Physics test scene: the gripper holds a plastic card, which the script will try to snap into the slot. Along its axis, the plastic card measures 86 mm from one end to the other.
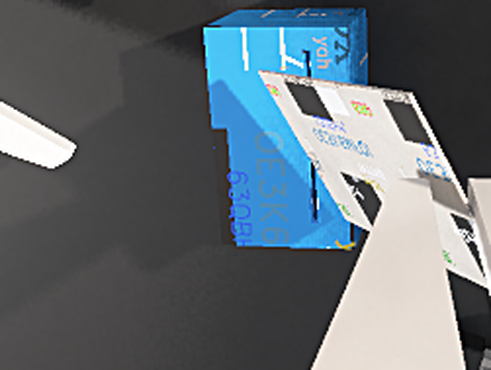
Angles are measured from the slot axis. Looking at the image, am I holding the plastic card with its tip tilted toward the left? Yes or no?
Yes

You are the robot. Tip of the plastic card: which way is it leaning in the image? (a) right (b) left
b

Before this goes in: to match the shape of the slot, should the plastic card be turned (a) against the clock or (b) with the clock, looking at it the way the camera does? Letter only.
b

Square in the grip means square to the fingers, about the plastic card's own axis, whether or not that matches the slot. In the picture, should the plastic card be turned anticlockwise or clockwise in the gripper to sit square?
clockwise

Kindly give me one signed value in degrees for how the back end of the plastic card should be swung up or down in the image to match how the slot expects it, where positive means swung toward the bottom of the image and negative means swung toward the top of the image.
+8°

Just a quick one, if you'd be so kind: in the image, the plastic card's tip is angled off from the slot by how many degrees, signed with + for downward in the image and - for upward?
+8°

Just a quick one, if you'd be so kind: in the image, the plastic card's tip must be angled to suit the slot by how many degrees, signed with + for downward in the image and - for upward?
-8°
